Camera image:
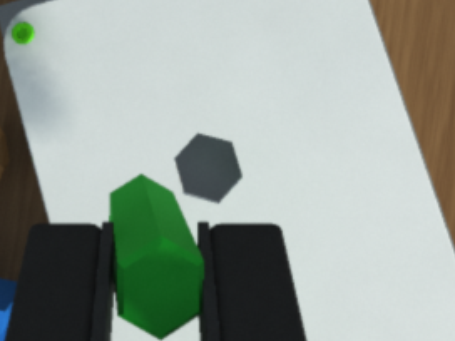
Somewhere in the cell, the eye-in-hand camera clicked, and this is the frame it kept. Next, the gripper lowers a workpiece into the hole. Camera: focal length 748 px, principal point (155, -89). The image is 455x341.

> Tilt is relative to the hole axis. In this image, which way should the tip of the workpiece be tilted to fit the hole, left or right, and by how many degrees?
Right, 10 degrees
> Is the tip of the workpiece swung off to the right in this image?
No.
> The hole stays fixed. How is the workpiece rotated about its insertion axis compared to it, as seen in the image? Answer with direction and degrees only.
clockwise 17 degrees
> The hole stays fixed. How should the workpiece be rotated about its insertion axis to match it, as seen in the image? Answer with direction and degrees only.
counterclockwise 17 degrees
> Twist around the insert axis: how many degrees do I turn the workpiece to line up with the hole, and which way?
17°, counterclockwise
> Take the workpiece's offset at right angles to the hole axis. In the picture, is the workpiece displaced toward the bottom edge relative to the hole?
Yes
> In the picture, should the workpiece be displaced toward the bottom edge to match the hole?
No
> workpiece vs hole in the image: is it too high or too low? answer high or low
low
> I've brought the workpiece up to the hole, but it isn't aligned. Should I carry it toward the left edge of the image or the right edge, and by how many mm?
The right edge, 13 mm
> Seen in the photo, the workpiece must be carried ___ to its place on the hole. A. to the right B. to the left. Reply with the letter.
A
